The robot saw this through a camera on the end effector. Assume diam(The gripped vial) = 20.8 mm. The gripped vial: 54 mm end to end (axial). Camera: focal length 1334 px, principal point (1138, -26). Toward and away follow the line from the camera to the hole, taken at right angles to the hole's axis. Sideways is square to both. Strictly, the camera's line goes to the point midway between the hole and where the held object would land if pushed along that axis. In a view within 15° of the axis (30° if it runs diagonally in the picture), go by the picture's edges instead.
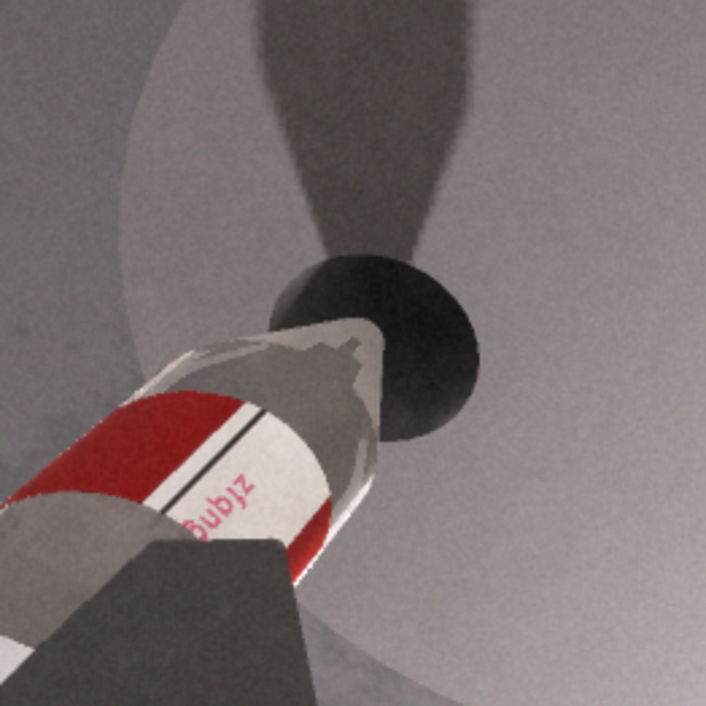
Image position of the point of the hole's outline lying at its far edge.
(306, 412)

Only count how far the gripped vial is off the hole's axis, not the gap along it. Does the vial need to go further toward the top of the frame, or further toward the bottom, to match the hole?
Further toward the bottom

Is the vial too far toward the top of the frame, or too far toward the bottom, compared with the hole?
Too far toward the top

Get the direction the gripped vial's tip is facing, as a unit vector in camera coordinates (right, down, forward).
[-0.08, -0.24, 0.97]

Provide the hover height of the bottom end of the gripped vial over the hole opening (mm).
2 mm

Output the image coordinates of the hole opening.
(374, 349)

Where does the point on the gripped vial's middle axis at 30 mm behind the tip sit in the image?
(181, 522)

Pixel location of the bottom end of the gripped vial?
(357, 340)

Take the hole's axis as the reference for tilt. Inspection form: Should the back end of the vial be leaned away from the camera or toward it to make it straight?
The back end should be leaned 3° away from the camera.

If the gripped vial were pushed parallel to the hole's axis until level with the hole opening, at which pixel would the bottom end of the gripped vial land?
(369, 328)
